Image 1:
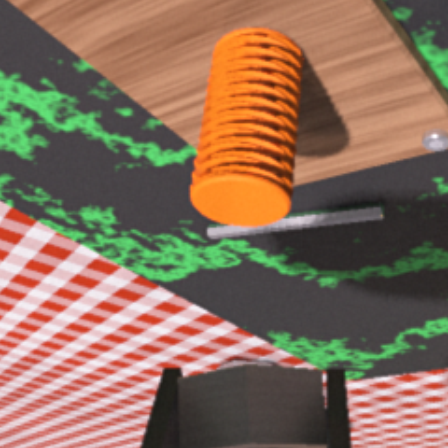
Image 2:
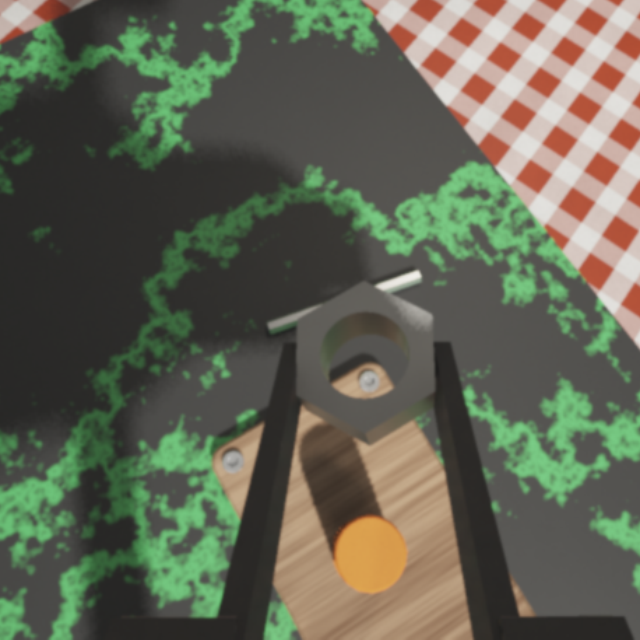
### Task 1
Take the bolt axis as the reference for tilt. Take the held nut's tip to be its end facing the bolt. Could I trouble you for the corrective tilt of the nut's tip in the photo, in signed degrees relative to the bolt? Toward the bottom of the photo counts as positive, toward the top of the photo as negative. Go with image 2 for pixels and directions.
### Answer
-3°
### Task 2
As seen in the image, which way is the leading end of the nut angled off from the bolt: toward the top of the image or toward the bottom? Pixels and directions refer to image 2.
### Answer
bottom
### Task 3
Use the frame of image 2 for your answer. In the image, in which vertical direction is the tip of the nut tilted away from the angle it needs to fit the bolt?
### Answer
Down
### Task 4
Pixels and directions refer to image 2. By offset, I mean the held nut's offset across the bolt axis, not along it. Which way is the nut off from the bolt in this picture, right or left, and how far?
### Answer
Left, 1 mm
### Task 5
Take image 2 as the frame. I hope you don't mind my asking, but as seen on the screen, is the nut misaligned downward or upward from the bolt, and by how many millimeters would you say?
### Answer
Upward, 35 mm
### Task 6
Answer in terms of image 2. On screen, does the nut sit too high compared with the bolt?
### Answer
Yes
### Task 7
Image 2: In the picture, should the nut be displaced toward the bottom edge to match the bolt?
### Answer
Yes
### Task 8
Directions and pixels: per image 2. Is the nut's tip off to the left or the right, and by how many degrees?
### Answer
The right, 8°
